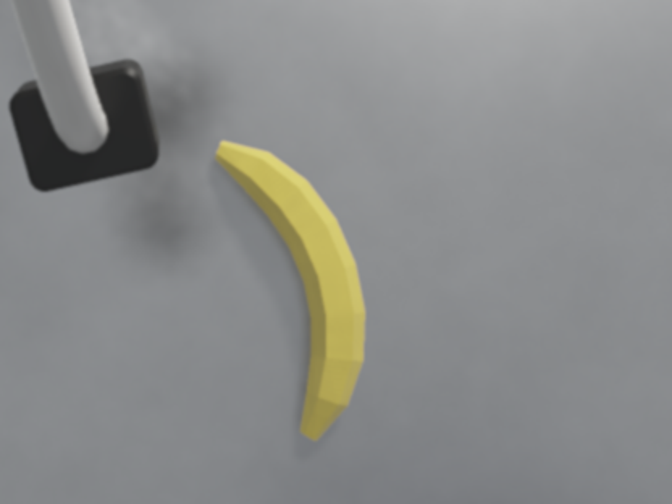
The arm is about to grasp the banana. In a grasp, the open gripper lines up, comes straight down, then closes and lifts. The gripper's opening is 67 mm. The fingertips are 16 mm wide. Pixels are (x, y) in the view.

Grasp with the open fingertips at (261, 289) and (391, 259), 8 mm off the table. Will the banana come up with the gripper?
Yes
